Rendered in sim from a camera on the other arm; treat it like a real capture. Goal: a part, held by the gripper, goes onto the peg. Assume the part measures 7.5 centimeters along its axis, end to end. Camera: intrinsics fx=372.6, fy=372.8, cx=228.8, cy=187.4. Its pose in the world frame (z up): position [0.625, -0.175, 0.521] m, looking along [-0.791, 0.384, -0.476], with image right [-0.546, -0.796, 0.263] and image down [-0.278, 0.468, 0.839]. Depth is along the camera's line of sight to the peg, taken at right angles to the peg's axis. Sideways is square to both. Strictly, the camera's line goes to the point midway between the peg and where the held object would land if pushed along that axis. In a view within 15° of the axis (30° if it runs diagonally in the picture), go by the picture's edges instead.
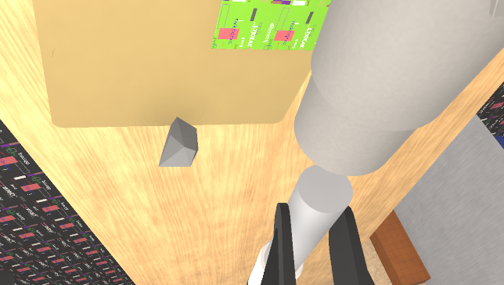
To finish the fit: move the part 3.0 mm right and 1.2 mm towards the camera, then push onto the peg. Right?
Yes. It's already straight, so go ahead.
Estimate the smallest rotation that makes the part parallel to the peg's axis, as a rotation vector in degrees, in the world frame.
[2, 2, 0]
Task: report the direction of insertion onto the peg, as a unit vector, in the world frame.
[-0.79, 0.61, -0.04]
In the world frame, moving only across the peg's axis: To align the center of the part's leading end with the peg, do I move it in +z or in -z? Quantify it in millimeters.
+z, 3.0 mm
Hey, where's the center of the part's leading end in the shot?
(343, 132)
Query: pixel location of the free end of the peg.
(325, 187)
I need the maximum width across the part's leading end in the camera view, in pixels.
102 px
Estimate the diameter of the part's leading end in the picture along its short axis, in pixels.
80 px
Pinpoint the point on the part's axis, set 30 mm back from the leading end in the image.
(408, 26)
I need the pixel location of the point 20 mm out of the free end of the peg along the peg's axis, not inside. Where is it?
(349, 147)
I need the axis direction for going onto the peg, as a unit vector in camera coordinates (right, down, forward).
[-0.06, 0.47, 0.88]
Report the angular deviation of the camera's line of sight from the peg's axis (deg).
33.2°
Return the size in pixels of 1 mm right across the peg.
3.6
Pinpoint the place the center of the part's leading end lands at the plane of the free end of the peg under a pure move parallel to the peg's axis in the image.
(317, 179)
